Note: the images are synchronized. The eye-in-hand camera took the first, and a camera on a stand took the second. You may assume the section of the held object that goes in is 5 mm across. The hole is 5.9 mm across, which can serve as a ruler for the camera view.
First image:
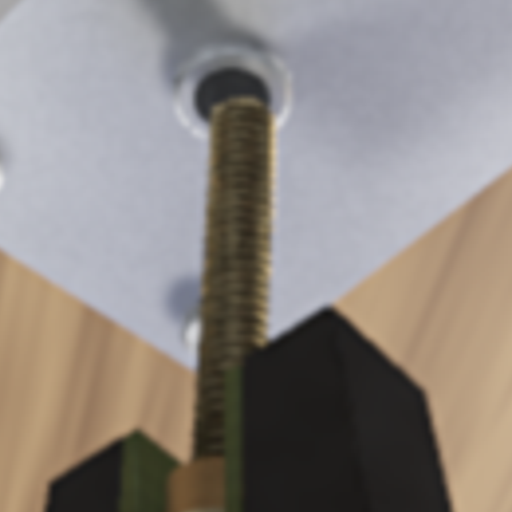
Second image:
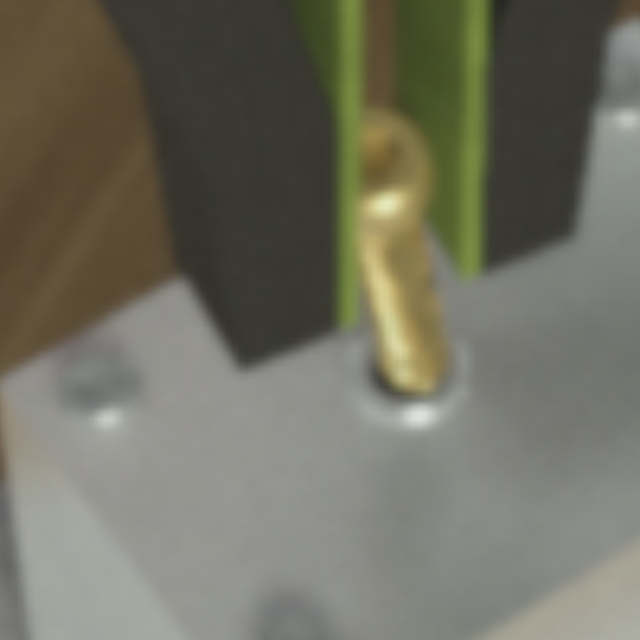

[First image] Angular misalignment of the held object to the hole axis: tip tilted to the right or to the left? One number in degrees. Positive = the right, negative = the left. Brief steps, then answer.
Tip at [243, 119]
20 mm back along its center line: [232, 347]
If it were straight, that would be at [239, 308]
The difference has a component of 6.0 px to the left
At about 14.98 px/mm, that's 6.0 / 14.98 = 0.4 mm
Its tail end leans asin(0.4 / 20) = 1° that way, so its tip points to the right
Answer: 1
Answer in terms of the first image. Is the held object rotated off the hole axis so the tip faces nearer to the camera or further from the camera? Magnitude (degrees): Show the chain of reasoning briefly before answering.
Tip at [243, 119]
20 mm back along its center line: [232, 347]
If it were straight, that would be at [239, 308]
The difference has a component of 43.1 px further from the camera
At about 10.77 px/mm, that's 43.1 / 10.77 = 4.0 mm
Its tail end leans asin(4.0 / 20) = 12° that way, so its tip points nearer to the camera
Answer: 12° nearer
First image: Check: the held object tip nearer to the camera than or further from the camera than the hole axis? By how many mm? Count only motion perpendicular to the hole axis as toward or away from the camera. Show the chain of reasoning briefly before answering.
The first image: tip at [243, 119], hole at [232, 100]
The second image: tip at [416, 358], hole at [406, 365]
Let g be the gap along the axis, d the offset away from the first image's camera, and s the offset to the right in the first image
s ≈ 0.9 mm
In the first image it looks 1.4 mm out along the axis: 0.6 g + 0.8 d = 1.4
In the second image it looks 0.4 mm out along the axis: 0.55 g - 0.8 d - 0.24 s = 0.4
Solving: g = 1.8 mm, d = 0.4 mm
Answer: 0.4 mm further
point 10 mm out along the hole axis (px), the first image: [229, 187]
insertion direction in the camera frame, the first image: [0.02, -0.75, 0.66]
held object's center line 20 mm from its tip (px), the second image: [390, 246]
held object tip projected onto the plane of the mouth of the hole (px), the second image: [416, 372]
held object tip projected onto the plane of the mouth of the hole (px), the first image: [243, 104]
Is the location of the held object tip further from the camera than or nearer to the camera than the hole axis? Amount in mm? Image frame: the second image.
0.6 mm nearer
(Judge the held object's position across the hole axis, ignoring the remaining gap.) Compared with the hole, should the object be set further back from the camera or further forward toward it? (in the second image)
Further back
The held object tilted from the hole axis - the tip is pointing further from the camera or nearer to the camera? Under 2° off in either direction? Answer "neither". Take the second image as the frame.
further
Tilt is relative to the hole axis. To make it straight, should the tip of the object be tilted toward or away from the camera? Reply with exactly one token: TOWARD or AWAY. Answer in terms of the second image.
TOWARD
